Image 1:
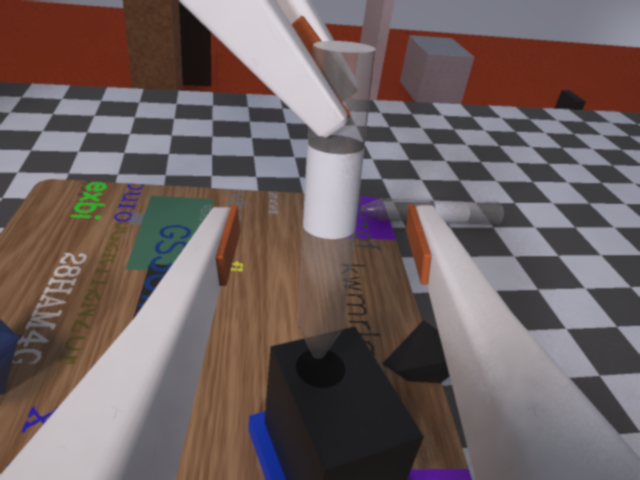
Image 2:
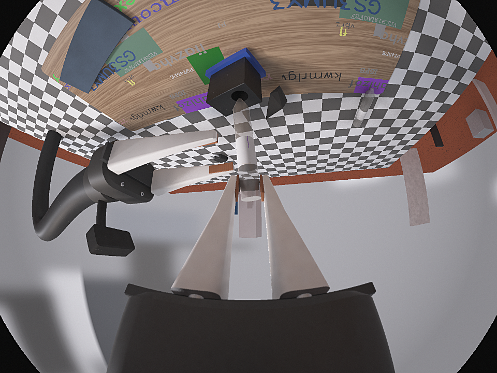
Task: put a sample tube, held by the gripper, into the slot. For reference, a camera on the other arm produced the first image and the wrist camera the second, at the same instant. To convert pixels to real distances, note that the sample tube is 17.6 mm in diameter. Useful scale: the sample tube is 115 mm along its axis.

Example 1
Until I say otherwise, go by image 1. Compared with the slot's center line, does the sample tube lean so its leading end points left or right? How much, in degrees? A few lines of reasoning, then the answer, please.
Leading end at (318, 354)
50 mm back along its center line: (327, 244)
If it were straight, that would be at (334, 254)
The difference has a component of 8.6 px left
At about 2.95 px/mm, that's 8.6 / 2.95 = 2.9 mm
Its rear end leans asin(2.9 / 50) = 3° that way, so its leading end points right
=> 3° right
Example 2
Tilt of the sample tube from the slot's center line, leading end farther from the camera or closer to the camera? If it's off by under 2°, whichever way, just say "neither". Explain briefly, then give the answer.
Leading end at (318, 354)
50 mm back along its center line: (327, 244)
If it were straight, that would be at (334, 254)
The difference has a component of 9.5 px farther from the camera
At about 1.77 px/mm, that's 9.5 / 1.77 = 5.4 mm
Its rear end leans asin(5.4 / 50) = 6° that way, so its leading end points closer to the camera
=> closer
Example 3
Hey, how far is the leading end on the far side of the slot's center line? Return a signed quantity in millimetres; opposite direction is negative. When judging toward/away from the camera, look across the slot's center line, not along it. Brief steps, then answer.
Image 1: leading end at (318, 354), slot at (320, 367)
Image 2: leading end at (239, 99), slot at (239, 96)
Let g be the gap along the axis, d the offset away from image 1's camera, and s the offset to the right in image 1
s ≈ -1.8 mm
In image 1 it looks 4.5 mm out along the axis: 0.65 g + 0.76 d = 4.5
In image 2 it looks 0.0 mm across the axis (right is positive): 0.99 d + 0.1 s = 0.0
Solving: g = 6.7 mm, d = 0.2 mm
=> 0.2
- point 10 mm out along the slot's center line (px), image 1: (323, 350)
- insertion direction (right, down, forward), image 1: [-0.11, 0.80, 0.59]
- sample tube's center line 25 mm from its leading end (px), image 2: (241, 115)
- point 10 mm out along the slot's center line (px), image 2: (239, 102)
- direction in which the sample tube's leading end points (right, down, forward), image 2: [-0.11, -0.95, 0.29]
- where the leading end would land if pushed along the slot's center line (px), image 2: (239, 95)
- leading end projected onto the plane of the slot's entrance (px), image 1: (316, 366)
